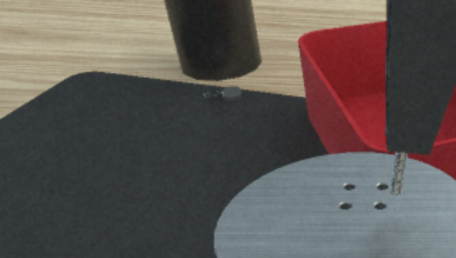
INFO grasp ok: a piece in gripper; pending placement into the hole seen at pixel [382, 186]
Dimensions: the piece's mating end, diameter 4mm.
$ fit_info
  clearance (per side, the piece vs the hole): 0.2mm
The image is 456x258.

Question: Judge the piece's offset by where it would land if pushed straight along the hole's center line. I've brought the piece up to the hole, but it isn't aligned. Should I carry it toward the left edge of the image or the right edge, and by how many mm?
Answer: The left edge, 4.7 mm
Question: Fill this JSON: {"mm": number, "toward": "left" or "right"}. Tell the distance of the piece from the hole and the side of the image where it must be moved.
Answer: {"mm": 4.7, "toward": "left"}
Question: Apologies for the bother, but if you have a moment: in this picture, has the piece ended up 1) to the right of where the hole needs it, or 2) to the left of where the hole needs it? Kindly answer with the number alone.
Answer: 1
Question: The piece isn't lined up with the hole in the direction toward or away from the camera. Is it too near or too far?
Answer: Too near
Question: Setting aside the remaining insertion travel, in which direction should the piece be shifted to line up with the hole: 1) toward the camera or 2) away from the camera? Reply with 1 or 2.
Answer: 2
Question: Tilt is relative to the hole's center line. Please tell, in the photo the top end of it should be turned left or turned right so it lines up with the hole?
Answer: left
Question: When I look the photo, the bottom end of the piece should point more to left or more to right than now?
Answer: right
